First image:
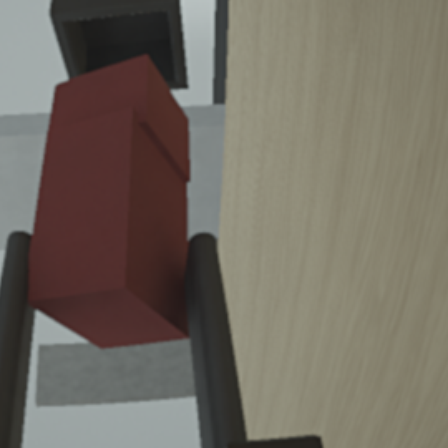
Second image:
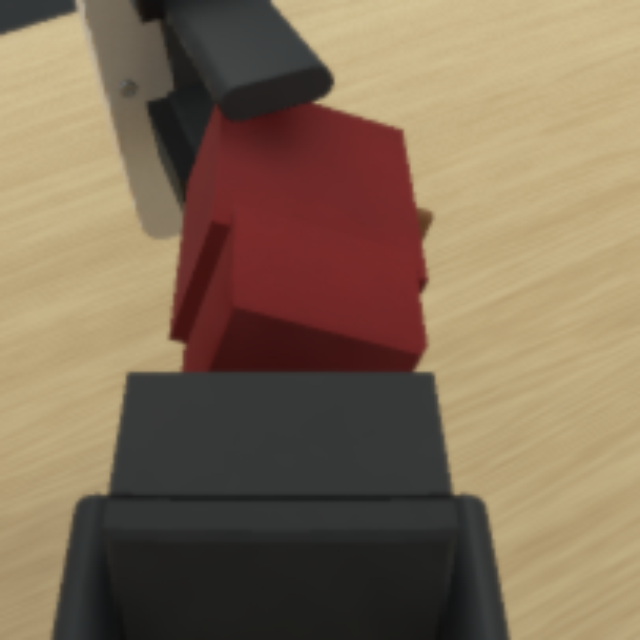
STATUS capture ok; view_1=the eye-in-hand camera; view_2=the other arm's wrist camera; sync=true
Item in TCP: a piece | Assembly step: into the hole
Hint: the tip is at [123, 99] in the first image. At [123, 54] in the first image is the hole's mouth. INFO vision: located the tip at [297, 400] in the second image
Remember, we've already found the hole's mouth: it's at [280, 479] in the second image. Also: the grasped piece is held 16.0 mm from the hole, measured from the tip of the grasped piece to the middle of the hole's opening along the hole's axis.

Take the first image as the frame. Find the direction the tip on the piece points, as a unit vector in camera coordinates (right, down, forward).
[0.03, -0.77, 0.63]
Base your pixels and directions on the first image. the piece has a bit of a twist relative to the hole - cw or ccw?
ccw
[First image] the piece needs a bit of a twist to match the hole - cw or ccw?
cw
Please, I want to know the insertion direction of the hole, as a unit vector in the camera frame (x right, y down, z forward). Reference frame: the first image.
[-0.01, -0.77, 0.64]
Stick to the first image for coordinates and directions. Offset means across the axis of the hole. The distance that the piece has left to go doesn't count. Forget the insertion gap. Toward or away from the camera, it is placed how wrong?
Too far away from the camera
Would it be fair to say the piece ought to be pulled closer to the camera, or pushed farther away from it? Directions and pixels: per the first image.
pulled
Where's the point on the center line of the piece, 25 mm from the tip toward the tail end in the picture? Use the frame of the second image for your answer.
[295, 294]
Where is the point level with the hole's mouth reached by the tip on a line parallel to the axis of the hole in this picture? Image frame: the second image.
[298, 478]
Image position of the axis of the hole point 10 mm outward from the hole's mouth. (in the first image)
[123, 78]
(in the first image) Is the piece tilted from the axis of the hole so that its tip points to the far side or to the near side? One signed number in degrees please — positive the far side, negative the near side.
0
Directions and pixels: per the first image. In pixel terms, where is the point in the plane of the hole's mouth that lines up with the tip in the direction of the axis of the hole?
[123, 60]
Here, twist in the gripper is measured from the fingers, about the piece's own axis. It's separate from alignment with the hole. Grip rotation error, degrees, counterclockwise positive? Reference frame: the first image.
+28°
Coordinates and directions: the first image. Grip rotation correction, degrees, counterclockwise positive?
-28°
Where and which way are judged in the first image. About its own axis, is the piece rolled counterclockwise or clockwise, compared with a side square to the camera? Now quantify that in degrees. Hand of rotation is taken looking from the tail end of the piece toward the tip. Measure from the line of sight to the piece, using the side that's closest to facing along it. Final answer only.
29° counterclockwise
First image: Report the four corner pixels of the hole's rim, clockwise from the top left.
[65, 23], [167, 12], [175, 82], [84, 91]
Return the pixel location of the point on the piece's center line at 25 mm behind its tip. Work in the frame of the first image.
[119, 170]
